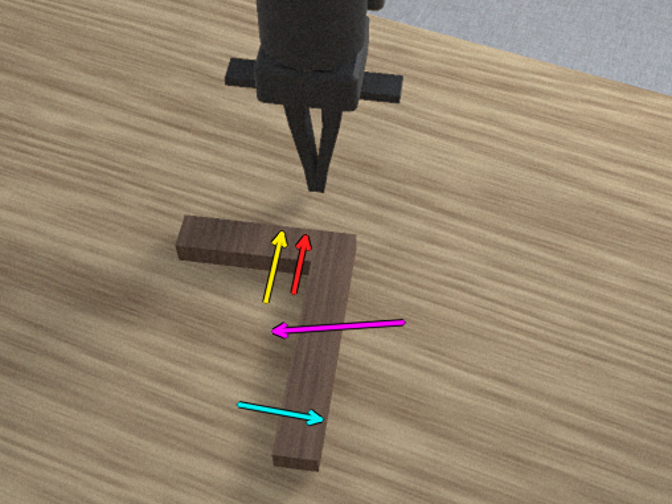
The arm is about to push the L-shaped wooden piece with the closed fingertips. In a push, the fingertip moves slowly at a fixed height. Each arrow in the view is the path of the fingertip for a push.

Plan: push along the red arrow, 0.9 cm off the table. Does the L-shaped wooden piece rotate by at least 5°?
No

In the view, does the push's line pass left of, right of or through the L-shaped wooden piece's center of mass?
Through it

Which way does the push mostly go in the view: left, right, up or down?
up

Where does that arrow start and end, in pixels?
From (293, 292) to (305, 237)
